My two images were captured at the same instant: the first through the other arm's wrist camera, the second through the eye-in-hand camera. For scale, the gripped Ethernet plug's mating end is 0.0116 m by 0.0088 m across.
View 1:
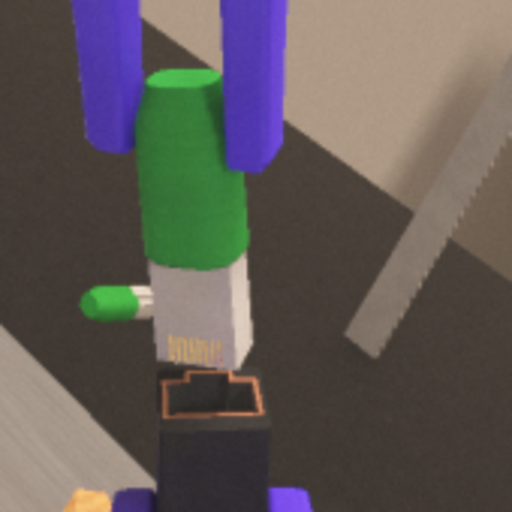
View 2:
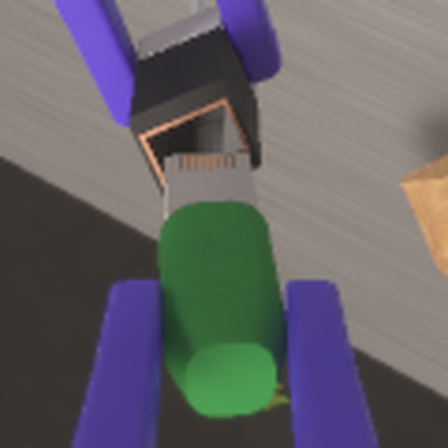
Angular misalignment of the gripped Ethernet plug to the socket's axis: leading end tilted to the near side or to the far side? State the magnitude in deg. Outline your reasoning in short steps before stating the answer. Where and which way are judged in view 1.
Leading end at (205, 352)
30 mm back along its center line: (188, 144)
If it were straight, that would be at (207, 144)
The difference has a component of 0.3 px to the near side
At about 2.68 px/mm, that's 0.3 / 2.68 = 0.1 mm
Its back end leans asin(0.1 / 30) = 0° that way
Final answer: 0°
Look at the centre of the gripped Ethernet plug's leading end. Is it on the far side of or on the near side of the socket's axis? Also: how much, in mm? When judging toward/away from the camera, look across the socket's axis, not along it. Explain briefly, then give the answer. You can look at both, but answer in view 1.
View 1: leading end at (205, 352), socket at (211, 397)
View 2: leading end at (206, 176), socket at (194, 142)
Let g be the gap along the axis, d the offset away from view 1's camera, and s the offset to the right in view 1
s ≈ -0.9 mm
In view 1 it looks 5.6 mm out along the axis: 0.84 g + 0.54 d = 5.6
In view 2 it looks 4.1 mm out along the axis: 0.5 g + 0.8 d + 0.32 s = 4.1
Solving: g = 5.2 mm, d = 2.2 mm
Final answer: Far side, 2.2 mm
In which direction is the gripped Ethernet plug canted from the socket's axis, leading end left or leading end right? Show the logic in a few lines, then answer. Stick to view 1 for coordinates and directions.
Leading end at (205, 352)
30 mm back along its center line: (188, 144)
If it were straight, that would be at (207, 144)
The difference has a component of 18.8 px left
At about 7.47 px/mm, that's 18.8 / 7.47 = 2.5 mm
Its back end leans asin(2.5 / 30) = 5° that way, so its leading end points right
Final answer: Right
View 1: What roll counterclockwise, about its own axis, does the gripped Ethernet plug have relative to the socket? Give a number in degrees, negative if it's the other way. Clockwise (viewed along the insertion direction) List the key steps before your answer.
Across its leading end, its midline runs from (166, 347) to (245, 358)
Matched to the socket, that would run from (163, 357) to (247, 348)
So it's rolled about 24° clockwise
Final answer: -24
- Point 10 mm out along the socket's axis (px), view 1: (212, 329)
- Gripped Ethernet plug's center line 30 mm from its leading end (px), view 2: (223, 321)
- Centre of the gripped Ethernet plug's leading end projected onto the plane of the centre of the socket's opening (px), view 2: (206, 155)
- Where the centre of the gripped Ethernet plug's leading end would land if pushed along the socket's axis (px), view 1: (204, 387)
